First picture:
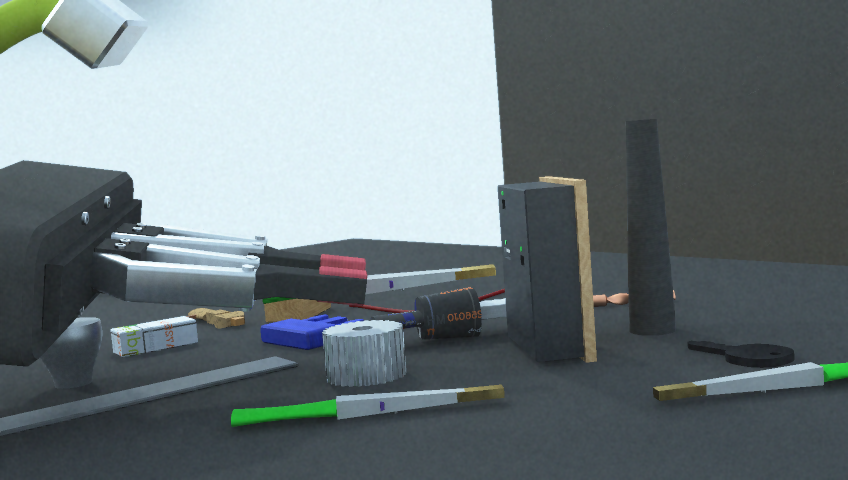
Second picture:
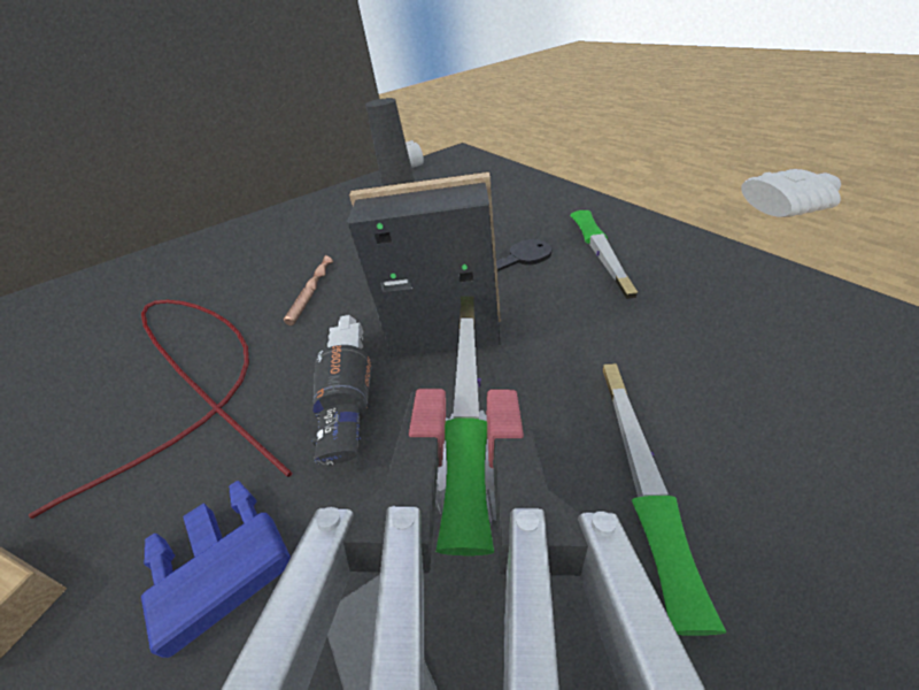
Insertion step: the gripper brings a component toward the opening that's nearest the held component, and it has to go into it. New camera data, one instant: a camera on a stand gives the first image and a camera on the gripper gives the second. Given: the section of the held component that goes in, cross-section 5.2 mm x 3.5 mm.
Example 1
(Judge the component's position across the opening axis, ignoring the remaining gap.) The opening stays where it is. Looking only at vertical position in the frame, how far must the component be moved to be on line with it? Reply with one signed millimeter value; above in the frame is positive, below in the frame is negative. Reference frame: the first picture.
+3 mm
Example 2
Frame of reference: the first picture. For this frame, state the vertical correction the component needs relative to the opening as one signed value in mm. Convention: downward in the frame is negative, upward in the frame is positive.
+3 mm
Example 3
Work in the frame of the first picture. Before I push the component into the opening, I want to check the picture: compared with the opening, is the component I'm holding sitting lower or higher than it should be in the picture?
lower
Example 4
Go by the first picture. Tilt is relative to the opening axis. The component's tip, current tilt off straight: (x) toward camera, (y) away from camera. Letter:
x
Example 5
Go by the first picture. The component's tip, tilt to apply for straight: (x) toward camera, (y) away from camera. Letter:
y
